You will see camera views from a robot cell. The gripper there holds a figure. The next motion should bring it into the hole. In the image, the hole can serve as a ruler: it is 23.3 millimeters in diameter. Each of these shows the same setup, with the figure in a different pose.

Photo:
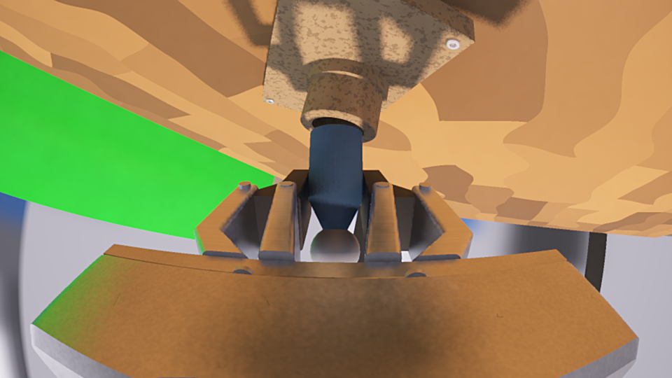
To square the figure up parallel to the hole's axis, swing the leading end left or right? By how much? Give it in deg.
right, 11°
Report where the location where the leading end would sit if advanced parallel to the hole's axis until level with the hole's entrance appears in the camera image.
(337, 128)
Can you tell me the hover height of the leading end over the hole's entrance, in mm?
2.2 mm

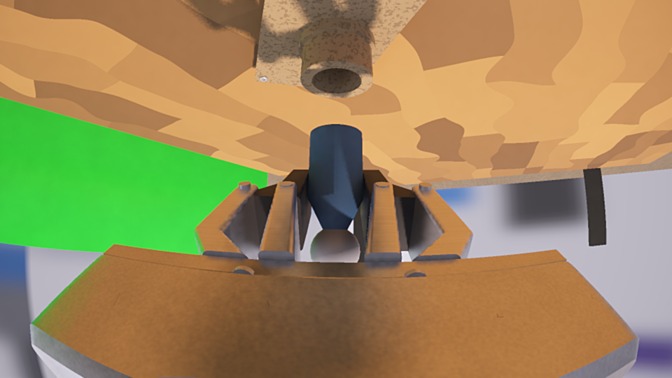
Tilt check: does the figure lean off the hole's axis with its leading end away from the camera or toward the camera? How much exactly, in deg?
0°
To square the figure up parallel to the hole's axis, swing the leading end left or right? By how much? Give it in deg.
0°
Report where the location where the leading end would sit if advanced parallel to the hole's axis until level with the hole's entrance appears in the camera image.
(336, 81)
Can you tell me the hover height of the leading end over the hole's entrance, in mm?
26.4 mm
